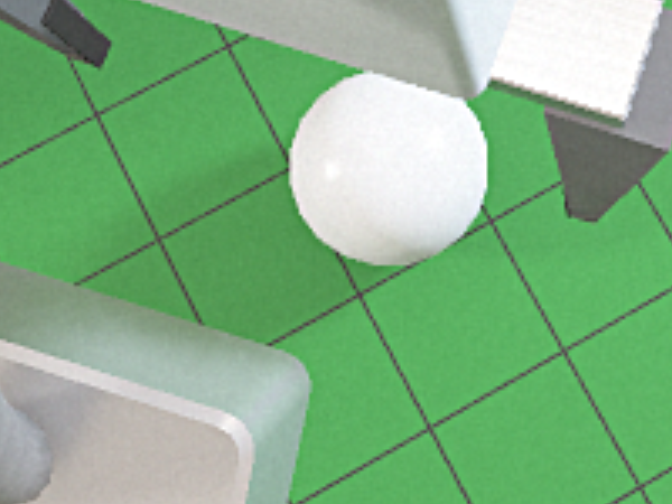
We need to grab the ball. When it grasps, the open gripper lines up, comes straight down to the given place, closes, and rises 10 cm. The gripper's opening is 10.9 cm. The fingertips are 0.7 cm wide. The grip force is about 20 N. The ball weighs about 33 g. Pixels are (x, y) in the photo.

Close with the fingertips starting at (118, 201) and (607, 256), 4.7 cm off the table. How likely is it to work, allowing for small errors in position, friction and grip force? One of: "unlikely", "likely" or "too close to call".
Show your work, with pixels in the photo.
Way in: clear.
Between the pads: nothing. They close 0.6 cm short of it.
Answer: unlikely
